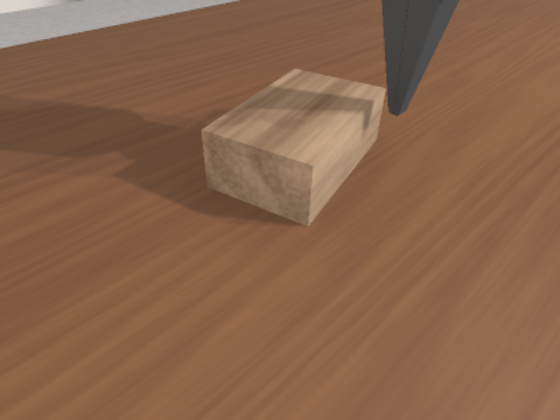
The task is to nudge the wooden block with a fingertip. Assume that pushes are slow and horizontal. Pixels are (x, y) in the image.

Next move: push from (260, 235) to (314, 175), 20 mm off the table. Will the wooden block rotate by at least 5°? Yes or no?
Yes
